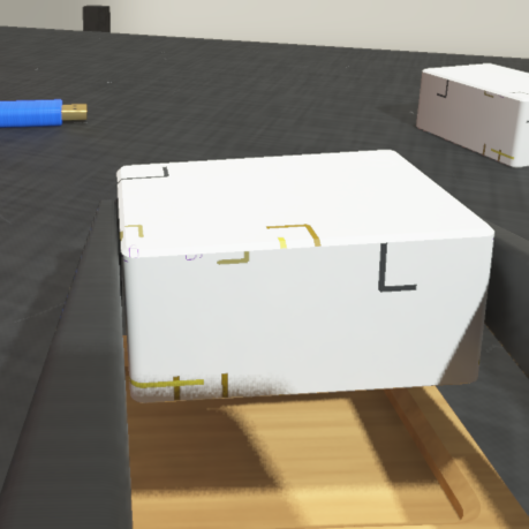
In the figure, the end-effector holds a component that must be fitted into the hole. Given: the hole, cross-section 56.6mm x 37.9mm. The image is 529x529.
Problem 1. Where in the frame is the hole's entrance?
[253, 423]

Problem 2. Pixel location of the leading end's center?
[277, 328]

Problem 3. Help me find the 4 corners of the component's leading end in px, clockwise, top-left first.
[127, 287], [384, 271], [475, 383], [135, 403]

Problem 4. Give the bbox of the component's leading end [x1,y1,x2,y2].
[127, 271, 475, 403]

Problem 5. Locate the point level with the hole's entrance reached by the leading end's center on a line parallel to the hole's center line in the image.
[274, 385]

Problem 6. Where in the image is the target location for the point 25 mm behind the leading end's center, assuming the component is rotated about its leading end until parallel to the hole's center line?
[284, 202]

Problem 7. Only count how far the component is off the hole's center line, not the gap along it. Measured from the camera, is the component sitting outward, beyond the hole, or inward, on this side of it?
Outward

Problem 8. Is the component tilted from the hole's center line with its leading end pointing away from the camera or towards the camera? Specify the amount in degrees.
Away, 0.6 degrees

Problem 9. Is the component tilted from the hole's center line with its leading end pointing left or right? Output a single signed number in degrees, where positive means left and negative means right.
-2.2

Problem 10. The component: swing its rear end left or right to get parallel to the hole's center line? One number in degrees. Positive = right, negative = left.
2.2

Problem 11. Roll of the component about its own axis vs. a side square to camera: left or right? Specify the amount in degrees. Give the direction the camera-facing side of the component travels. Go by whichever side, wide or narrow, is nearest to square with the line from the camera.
Right, 14.6 degrees
